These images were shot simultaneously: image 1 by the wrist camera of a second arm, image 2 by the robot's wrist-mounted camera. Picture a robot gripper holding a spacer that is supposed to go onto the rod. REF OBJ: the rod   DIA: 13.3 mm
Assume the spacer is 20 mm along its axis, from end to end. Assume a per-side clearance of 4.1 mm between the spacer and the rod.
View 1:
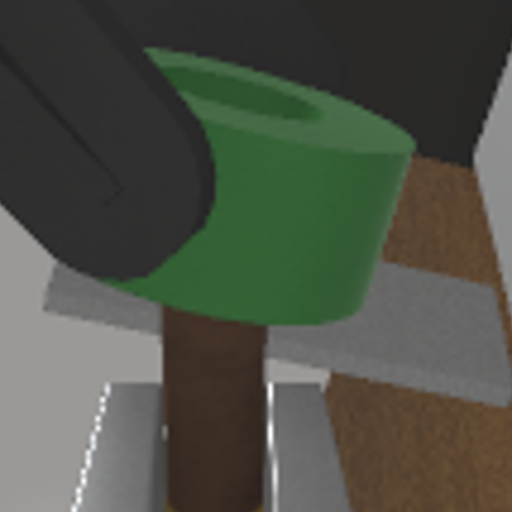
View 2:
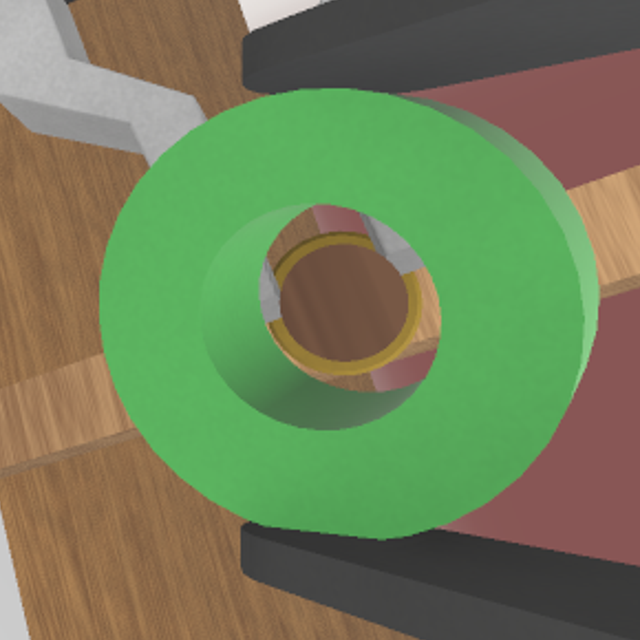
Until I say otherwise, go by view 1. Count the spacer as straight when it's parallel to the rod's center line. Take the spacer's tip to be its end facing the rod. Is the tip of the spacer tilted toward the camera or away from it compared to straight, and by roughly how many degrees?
Toward the camera, 2°

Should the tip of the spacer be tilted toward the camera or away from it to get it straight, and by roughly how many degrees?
Away from the camera, 2°

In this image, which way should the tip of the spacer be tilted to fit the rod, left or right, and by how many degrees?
Right, 15 degrees

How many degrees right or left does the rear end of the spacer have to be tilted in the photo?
15° left.

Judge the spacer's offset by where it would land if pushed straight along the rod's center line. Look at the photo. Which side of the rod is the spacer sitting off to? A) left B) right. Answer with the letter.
A

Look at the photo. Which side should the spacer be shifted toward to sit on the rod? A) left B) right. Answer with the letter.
B
